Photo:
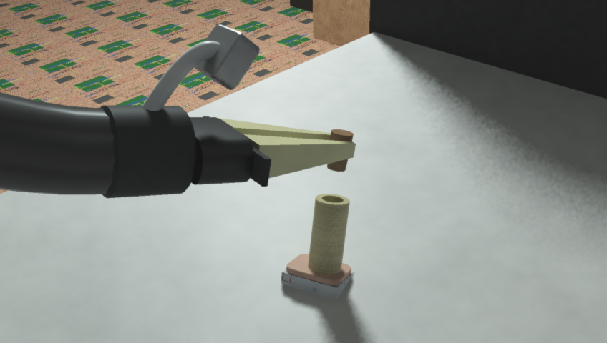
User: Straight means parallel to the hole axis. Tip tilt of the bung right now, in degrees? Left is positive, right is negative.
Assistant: +3°
